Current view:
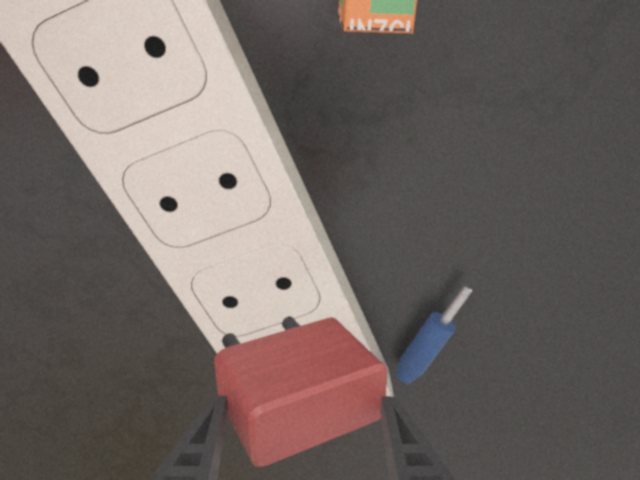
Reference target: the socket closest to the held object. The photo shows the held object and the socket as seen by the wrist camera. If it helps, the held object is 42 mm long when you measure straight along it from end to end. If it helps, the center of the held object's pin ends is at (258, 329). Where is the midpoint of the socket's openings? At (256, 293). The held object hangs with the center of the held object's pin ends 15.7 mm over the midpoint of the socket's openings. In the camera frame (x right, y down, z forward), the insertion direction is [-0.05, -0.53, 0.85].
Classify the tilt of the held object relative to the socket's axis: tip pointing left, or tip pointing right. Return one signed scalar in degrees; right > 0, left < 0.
-24
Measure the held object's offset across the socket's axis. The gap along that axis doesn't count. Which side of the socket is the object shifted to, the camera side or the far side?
The far side, 1.6 mm.
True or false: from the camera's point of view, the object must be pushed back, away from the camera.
False
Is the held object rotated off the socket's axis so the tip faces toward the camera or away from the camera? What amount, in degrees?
Away, 12°
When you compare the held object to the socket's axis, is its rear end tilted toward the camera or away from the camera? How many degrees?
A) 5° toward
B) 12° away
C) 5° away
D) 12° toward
D
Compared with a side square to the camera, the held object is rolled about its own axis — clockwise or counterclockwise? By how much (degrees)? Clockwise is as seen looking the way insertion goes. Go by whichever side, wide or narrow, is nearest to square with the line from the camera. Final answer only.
Clockwise, 27°
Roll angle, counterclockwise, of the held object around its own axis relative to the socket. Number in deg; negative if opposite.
-23
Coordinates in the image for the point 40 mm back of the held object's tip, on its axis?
(320, 411)
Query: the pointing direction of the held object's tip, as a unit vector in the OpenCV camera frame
[-0.46, -0.34, 0.82]
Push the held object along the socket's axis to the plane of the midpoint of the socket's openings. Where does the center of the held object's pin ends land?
(261, 297)
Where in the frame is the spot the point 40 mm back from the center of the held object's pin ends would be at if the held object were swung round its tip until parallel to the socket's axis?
(249, 444)
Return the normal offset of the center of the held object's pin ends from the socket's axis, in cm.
0.23 cm
